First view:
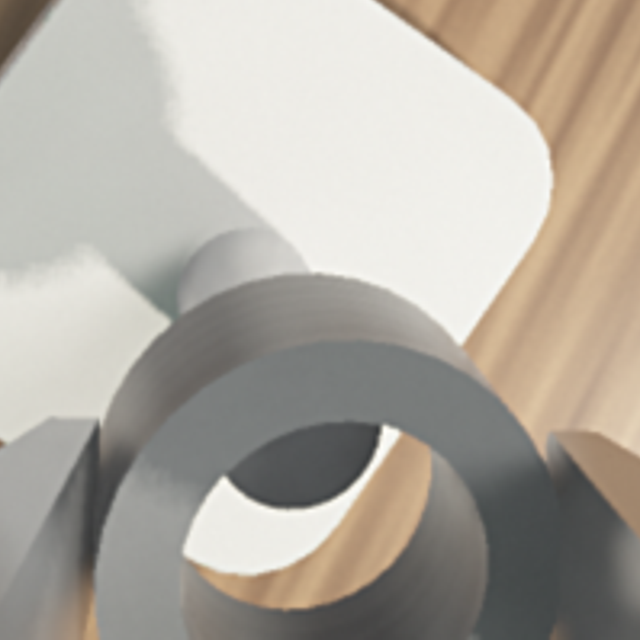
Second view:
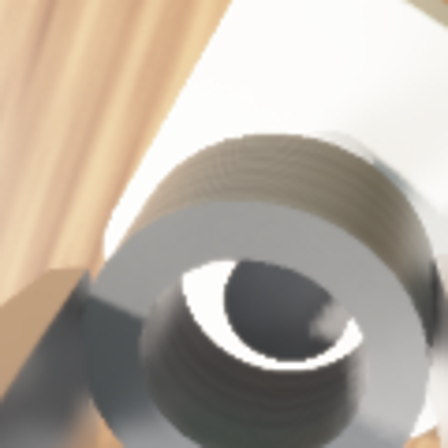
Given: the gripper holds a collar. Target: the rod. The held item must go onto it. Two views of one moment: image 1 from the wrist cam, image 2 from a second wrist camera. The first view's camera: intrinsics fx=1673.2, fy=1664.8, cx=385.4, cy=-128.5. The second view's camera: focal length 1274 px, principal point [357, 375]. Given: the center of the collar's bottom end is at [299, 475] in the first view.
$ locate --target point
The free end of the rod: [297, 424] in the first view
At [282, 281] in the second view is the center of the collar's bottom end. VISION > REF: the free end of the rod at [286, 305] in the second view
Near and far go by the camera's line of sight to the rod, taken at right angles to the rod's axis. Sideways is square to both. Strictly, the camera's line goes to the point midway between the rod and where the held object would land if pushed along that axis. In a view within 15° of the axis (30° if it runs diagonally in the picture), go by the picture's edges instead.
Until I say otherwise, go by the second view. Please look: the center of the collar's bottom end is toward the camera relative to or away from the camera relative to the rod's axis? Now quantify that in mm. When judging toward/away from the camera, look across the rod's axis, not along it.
3 mm toward
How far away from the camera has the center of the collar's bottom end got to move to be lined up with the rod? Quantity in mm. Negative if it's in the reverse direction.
3
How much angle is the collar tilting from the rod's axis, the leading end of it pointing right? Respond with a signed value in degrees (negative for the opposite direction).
0
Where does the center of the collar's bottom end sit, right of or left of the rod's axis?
left
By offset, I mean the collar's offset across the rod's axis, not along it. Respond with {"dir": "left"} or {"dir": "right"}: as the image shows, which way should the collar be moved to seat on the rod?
{"dir": "right"}
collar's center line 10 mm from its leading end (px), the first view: [319, 529]
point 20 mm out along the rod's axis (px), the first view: [341, 534]
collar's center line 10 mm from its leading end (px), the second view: [266, 327]
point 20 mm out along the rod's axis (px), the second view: [253, 405]
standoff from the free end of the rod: 1 mm
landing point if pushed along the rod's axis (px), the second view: [284, 275]
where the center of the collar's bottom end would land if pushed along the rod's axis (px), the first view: [296, 468]
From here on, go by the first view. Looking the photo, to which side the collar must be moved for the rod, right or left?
Right
